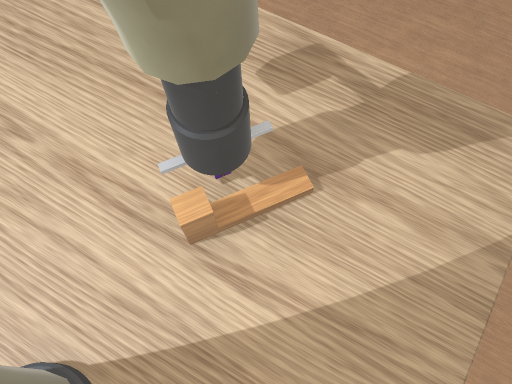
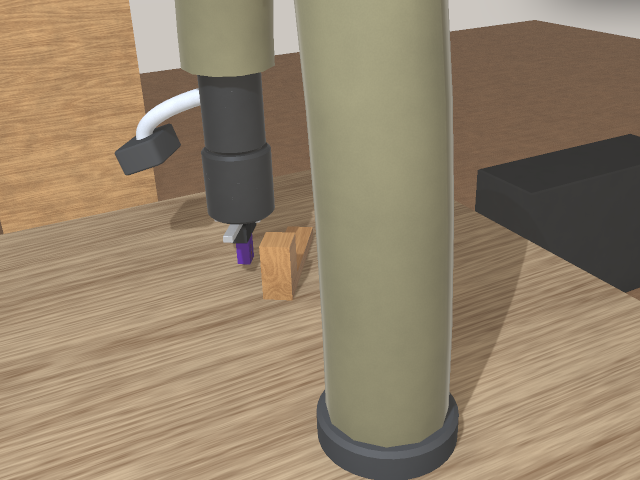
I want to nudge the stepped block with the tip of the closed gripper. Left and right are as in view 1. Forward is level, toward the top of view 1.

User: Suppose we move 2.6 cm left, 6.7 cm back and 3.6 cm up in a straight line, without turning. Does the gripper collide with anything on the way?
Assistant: Yes
